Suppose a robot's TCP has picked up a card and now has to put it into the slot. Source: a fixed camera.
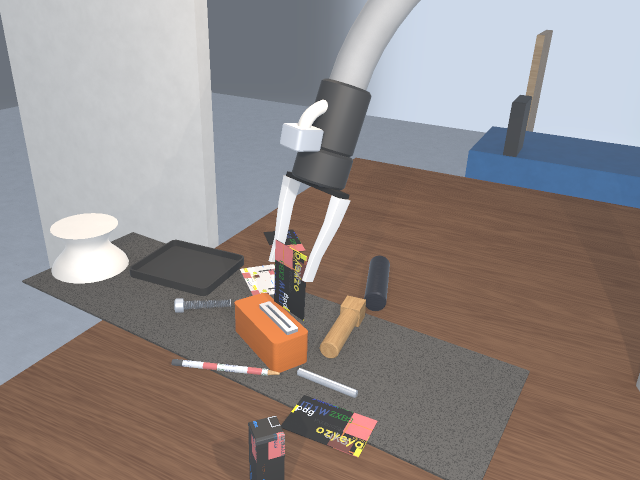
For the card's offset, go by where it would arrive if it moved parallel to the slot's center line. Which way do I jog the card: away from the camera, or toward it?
toward
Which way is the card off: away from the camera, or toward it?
away
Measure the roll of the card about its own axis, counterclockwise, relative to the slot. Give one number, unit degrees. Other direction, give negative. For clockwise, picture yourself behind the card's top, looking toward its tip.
+10.1
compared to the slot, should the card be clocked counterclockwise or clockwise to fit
clockwise
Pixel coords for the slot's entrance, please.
(278, 315)
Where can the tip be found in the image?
(288, 310)
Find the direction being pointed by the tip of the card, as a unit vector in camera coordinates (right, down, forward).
[-0.06, 0.89, 0.45]
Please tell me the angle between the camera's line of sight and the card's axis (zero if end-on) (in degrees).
55.8
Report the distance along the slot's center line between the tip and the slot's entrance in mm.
2.1 mm
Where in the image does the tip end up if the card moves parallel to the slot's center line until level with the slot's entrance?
(288, 312)
